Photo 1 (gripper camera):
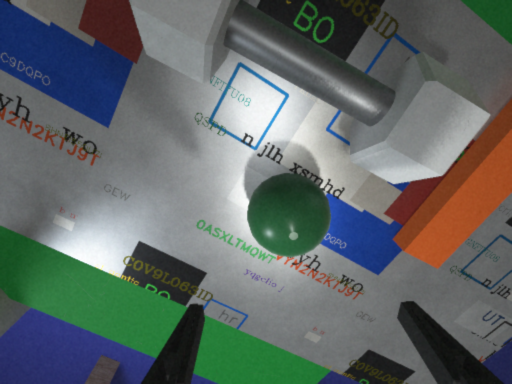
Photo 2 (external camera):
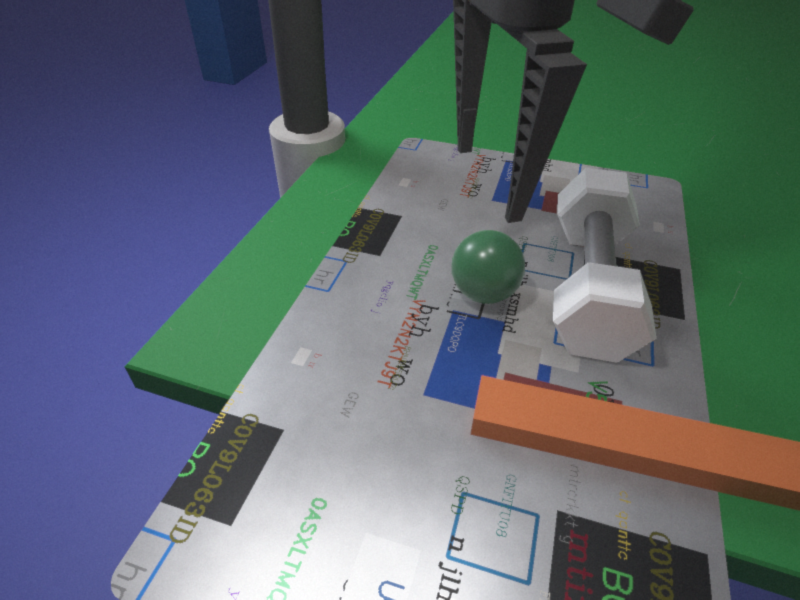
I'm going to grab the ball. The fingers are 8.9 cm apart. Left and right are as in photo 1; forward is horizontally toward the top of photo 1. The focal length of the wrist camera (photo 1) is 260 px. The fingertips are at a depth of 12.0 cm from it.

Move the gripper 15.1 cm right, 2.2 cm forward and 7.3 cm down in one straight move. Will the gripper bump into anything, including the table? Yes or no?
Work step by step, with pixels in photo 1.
Path of the gripper's tip: (301, 310) to (505, 202)
Height above the table: 10.8 cm to 3.5 cm
Nothing is in the way.
Answer: No

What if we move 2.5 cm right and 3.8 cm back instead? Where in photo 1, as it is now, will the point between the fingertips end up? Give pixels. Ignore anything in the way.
(346, 367)

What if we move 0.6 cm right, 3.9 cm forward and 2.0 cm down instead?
(312, 214)

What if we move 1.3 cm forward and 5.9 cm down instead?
(287, 224)

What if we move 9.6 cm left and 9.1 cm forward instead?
(30, 100)
